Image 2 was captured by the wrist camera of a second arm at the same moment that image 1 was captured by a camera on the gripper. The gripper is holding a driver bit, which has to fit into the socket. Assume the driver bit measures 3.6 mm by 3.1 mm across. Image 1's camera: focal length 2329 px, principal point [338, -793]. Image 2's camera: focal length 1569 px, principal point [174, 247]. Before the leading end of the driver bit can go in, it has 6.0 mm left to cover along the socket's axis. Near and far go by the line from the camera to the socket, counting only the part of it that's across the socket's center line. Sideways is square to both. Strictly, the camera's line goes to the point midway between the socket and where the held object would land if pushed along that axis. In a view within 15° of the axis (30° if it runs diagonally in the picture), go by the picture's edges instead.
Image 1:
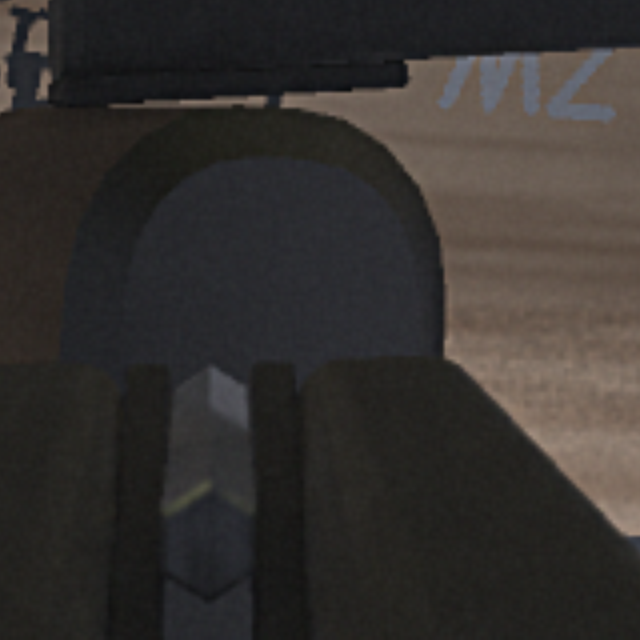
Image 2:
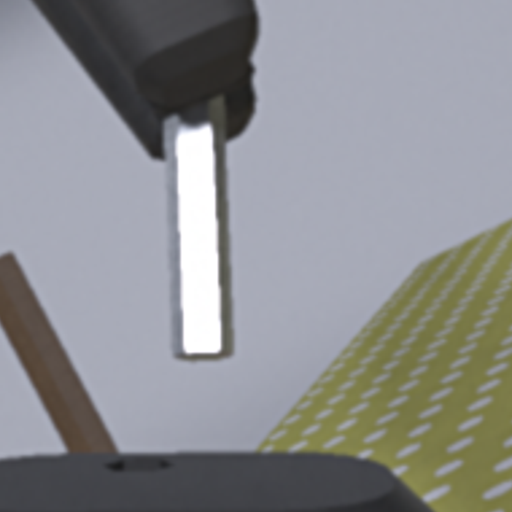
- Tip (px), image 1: [210, 409]
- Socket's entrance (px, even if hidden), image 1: [188, 486]
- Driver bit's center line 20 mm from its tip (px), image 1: [209, 486]
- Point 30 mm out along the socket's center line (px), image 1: [415, 608]
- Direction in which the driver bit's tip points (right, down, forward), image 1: [-0.05, 0.34, 0.94]
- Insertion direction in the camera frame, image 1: [-0.32, 0.34, 0.88]
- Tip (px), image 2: [203, 358]
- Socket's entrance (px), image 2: [138, 465]
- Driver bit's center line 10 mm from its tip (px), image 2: [197, 189]
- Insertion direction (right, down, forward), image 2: [0.03, 1.00, 0.07]
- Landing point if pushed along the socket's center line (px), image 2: [206, 461]
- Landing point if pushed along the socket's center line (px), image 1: [175, 394]
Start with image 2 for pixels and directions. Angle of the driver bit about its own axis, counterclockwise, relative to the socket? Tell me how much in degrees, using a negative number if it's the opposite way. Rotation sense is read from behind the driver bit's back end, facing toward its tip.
4
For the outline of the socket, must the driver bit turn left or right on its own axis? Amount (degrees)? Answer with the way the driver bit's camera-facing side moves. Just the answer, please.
4° left
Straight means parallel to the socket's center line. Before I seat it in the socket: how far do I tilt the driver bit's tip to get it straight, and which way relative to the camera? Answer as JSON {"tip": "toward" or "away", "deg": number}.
{"tip": "away", "deg": 16}
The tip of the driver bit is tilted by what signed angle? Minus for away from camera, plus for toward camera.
+16°
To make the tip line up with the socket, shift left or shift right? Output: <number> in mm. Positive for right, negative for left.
-3.9
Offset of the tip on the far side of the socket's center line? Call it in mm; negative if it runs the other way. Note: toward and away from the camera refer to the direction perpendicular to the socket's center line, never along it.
0.6
